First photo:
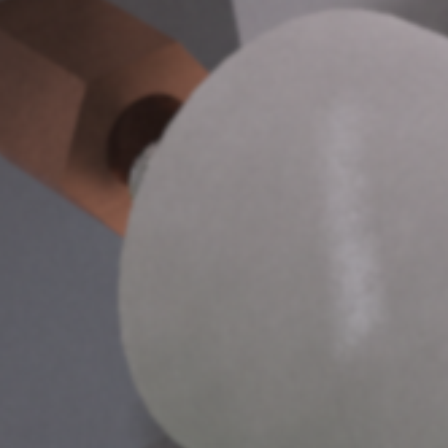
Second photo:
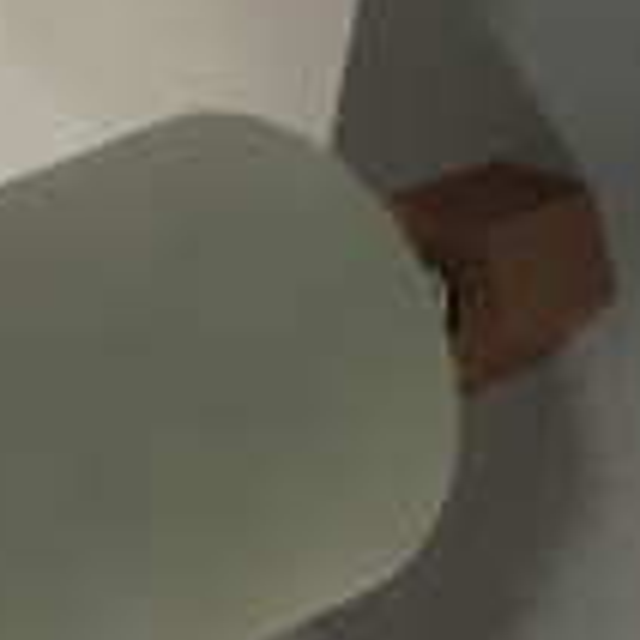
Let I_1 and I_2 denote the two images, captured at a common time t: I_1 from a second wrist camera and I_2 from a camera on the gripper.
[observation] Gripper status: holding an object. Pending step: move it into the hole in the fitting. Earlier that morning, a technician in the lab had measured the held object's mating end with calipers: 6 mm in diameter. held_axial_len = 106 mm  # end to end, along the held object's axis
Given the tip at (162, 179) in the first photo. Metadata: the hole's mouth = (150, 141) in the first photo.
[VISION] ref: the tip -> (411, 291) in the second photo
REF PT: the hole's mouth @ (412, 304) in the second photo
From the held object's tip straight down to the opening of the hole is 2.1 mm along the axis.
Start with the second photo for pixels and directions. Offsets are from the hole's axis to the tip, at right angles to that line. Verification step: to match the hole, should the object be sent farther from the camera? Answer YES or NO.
YES

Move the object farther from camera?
Yes

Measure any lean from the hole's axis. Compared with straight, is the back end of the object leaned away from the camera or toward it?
Away from the camera

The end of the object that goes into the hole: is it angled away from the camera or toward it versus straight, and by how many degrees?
Toward the camera, 6.3°

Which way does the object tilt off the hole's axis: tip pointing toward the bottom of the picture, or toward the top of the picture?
up

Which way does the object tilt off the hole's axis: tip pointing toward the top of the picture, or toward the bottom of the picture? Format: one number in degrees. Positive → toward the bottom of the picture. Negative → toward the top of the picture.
-1.5
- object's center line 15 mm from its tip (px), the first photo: (310, 244)
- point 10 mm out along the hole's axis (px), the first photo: (241, 197)
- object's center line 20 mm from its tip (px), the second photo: (198, 385)
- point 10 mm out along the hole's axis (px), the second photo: (322, 339)
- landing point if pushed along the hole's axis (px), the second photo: (430, 284)
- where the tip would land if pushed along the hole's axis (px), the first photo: (143, 167)

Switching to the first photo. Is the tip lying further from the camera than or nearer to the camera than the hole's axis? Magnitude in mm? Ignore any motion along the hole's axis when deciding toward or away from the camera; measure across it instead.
1 mm further

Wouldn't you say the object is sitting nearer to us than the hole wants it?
No
